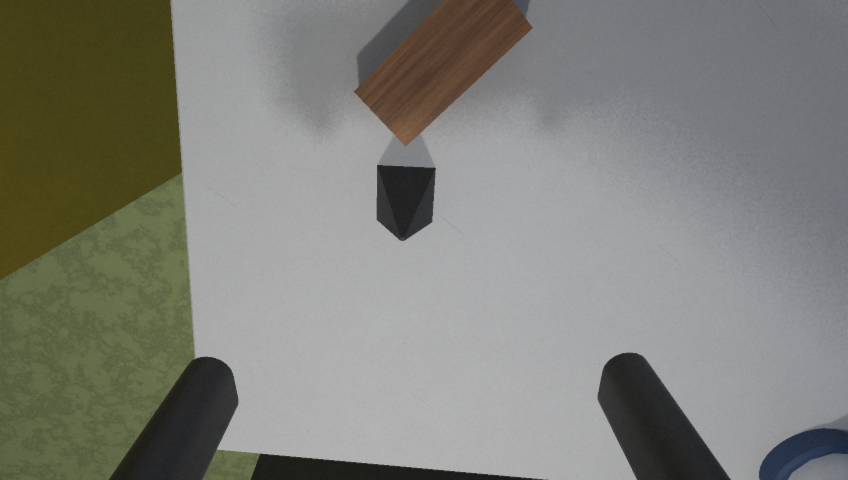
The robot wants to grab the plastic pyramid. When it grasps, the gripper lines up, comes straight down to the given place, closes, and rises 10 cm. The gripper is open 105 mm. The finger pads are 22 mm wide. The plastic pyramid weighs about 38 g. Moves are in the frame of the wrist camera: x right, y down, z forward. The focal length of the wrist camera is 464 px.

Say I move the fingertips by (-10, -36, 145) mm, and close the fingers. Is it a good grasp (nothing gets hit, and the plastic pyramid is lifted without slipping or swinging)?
No.
